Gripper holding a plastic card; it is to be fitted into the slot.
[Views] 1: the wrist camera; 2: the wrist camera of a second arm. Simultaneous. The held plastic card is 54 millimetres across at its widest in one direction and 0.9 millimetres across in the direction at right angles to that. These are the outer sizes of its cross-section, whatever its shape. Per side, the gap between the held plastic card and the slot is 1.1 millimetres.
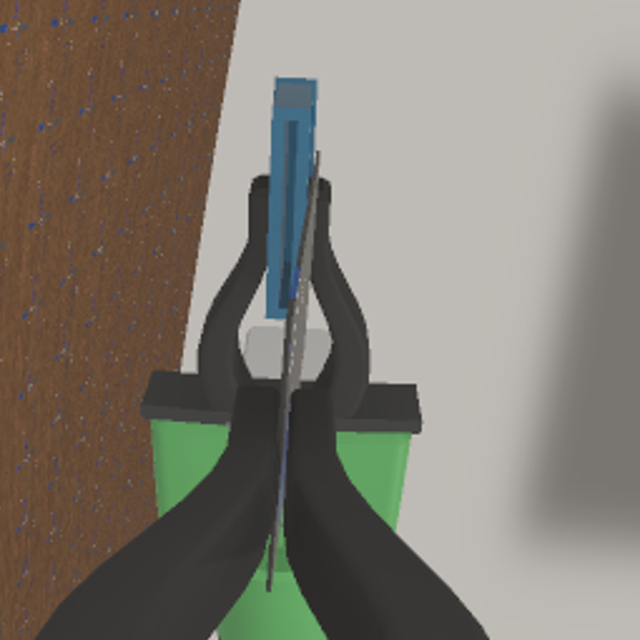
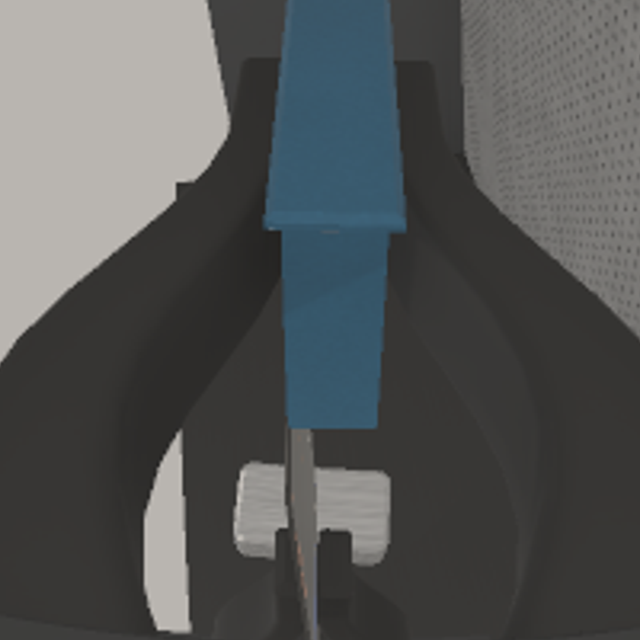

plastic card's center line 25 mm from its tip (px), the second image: (298, 440)
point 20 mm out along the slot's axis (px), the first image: (283, 246)
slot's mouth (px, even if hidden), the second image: (334, 252)
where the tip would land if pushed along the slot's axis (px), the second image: (287, 250)
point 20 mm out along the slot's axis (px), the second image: (333, 339)
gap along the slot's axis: 25 mm

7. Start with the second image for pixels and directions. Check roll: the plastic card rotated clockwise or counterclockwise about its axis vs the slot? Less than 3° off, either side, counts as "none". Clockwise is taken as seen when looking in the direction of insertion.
none
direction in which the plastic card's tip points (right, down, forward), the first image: [0.08, -0.23, 0.97]

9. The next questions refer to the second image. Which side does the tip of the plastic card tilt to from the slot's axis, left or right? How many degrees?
2.4° left

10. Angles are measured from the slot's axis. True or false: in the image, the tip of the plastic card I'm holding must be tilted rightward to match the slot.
True
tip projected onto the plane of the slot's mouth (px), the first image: (311, 219)

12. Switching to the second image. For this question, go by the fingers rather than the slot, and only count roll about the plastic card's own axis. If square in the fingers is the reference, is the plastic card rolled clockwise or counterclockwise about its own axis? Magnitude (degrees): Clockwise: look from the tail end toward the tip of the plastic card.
0.8° clockwise

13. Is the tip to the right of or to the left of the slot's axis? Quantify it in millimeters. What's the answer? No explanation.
7 mm left

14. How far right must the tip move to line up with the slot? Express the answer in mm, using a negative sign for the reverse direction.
7
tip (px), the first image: (310, 254)

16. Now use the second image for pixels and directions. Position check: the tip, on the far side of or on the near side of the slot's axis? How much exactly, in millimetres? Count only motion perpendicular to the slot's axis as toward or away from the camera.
1 mm to the far side
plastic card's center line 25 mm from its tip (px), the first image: (303, 299)
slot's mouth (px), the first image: (287, 219)
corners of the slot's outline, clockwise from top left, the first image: (285, 121), (297, 121), (289, 309), (278, 308)
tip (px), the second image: (289, 356)
